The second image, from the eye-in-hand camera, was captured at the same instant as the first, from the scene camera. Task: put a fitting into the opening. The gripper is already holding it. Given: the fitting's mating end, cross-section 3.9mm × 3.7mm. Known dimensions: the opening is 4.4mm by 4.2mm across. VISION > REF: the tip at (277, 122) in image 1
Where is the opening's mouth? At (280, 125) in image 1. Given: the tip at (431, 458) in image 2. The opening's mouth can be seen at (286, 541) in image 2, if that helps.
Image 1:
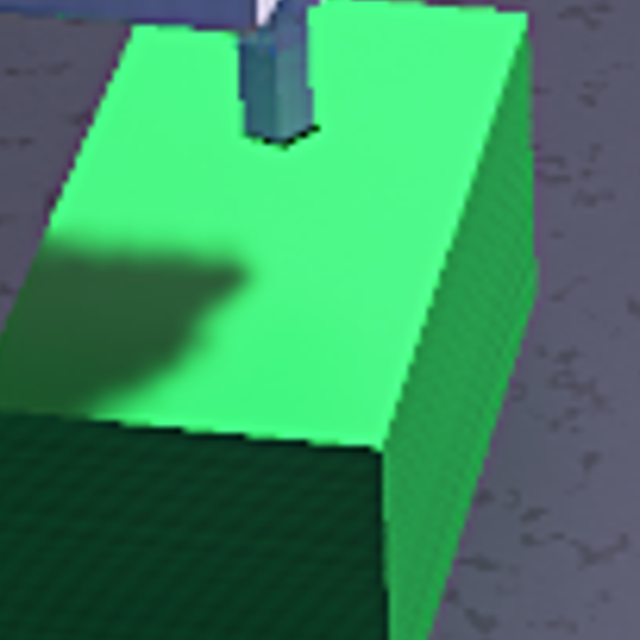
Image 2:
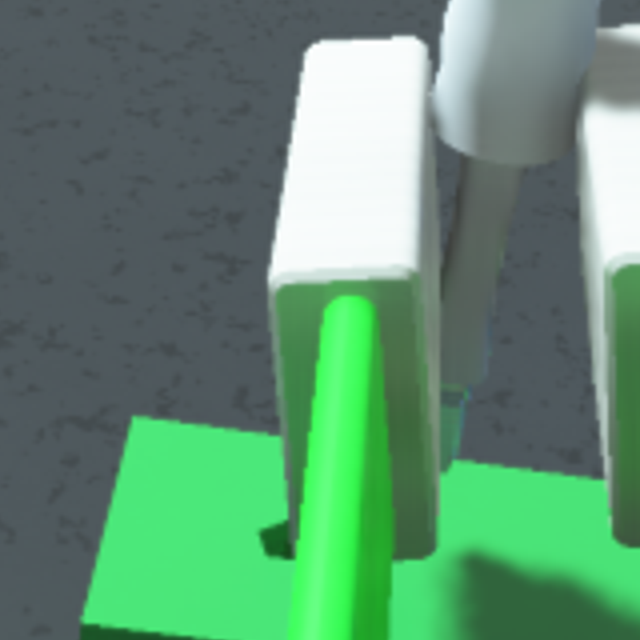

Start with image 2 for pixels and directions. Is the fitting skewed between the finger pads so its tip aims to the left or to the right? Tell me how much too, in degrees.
Left, 13 deg
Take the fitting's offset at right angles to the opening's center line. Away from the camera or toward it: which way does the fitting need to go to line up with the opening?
toward
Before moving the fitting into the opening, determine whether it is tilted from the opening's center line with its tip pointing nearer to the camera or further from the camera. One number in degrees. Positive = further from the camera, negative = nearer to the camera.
0
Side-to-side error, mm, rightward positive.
9.3 mm
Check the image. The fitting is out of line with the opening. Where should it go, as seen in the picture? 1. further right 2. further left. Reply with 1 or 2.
2
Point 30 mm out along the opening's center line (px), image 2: (351, 184)
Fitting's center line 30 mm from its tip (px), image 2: (506, 98)
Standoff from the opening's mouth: 7.0 mm
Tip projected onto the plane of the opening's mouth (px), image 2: (415, 535)
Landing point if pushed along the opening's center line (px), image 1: (283, 228)
